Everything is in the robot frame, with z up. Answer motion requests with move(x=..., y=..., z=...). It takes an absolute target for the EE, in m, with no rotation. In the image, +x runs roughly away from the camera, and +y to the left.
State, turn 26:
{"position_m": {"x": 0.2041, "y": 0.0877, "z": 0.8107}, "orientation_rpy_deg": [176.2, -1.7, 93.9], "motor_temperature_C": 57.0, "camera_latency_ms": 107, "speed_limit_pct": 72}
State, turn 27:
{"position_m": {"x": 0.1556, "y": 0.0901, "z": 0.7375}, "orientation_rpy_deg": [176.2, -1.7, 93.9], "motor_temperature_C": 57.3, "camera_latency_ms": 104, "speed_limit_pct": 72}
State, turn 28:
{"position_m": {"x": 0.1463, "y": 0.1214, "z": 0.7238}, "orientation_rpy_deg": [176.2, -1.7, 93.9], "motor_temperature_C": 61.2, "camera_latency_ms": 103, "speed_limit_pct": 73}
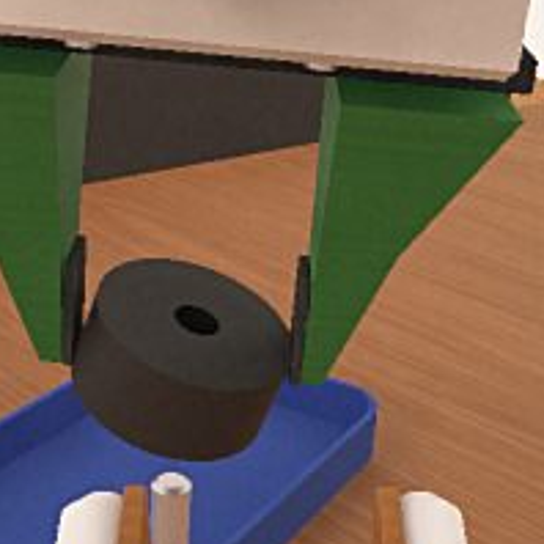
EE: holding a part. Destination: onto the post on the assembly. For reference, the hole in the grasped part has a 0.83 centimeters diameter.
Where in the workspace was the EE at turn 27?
{"x": 0.1556, "y": 0.0901, "z": 0.7375}
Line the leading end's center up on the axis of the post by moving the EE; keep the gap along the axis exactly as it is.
move(x=0.1456, y=0.1199, z=0.7238)
